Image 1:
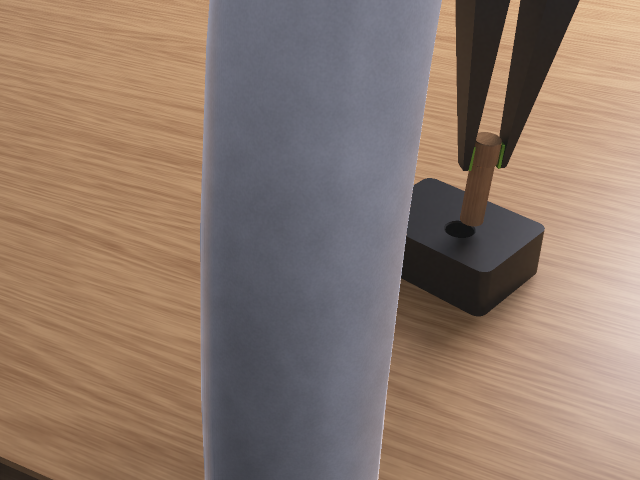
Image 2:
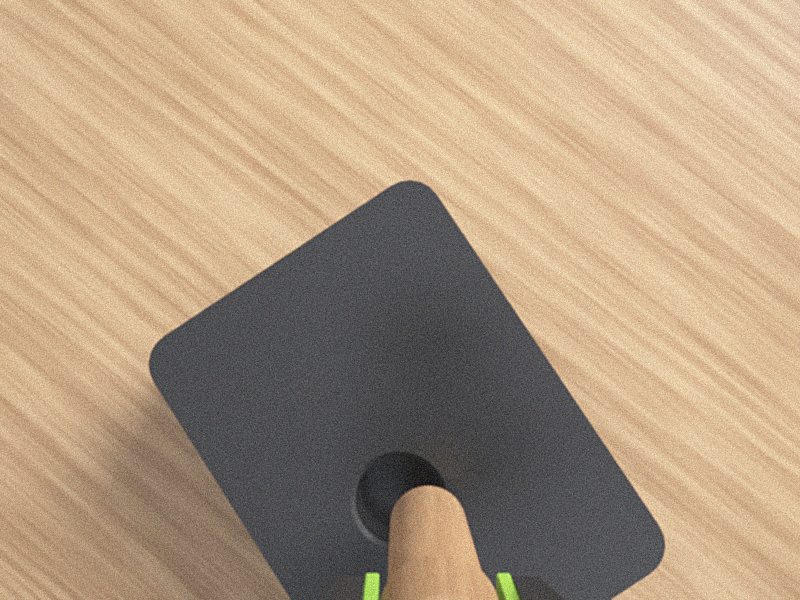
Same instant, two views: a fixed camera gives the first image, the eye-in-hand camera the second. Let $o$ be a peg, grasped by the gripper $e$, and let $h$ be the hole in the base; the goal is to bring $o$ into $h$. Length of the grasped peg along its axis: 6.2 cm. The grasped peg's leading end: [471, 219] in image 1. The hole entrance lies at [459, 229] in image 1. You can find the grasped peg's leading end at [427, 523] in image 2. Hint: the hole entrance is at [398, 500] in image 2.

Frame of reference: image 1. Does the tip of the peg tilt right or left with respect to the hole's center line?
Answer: Left

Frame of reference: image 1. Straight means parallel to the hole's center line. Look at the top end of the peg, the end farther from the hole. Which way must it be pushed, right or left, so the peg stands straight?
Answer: Left

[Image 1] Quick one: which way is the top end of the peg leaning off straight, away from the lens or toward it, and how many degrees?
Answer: Toward the lens, 2°

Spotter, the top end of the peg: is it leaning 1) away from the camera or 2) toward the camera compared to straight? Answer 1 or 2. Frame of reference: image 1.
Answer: 2

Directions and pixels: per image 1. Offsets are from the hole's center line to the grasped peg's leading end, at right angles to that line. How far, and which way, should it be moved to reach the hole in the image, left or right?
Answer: 7 mm left

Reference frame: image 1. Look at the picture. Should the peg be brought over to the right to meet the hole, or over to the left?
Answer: left

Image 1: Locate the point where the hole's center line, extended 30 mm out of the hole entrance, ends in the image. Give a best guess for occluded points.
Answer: [464, 190]

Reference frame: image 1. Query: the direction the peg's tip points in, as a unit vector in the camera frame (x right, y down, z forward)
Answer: [-0.06, 0.81, 0.58]

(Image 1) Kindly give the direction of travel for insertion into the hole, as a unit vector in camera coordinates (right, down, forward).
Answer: [-0.01, 0.83, 0.55]

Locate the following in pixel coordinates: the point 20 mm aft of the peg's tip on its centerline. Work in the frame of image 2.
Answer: [431, 556]

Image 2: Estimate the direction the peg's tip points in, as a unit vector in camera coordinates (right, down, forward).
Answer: [0.00, 0.00, 1.00]

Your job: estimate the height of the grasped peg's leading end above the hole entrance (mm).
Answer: 9

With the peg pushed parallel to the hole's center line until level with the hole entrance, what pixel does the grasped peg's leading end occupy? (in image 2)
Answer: [428, 514]

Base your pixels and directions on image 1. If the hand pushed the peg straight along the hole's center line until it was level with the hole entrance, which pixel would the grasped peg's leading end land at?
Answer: [470, 230]
